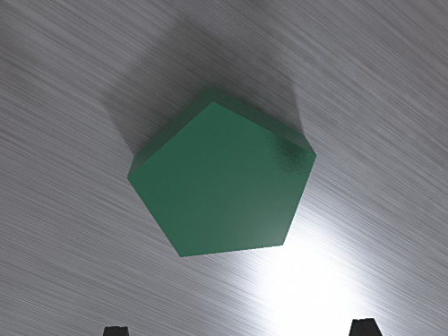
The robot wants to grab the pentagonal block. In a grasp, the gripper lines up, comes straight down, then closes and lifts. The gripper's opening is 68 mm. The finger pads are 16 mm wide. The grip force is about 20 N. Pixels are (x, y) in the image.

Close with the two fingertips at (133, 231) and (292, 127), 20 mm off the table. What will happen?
The fingers miss it, and close on air.
